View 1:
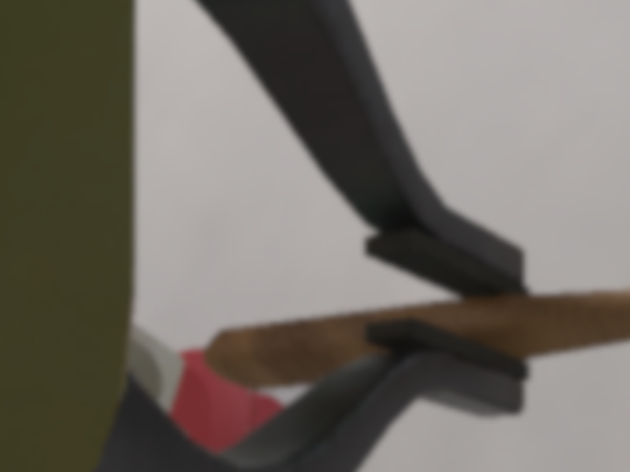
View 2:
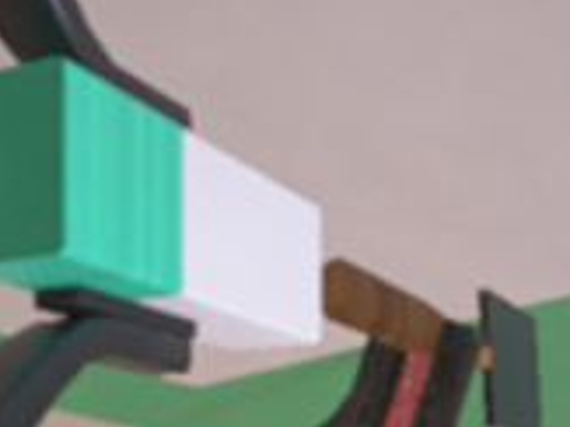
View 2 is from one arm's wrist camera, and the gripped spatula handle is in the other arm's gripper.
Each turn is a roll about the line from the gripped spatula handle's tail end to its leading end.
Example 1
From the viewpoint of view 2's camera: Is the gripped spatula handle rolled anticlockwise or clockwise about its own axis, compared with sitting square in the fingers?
anticlockwise
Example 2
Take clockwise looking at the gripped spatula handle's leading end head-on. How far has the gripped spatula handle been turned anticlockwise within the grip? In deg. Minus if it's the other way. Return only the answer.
+22.5
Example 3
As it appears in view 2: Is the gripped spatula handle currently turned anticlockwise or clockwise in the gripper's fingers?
anticlockwise
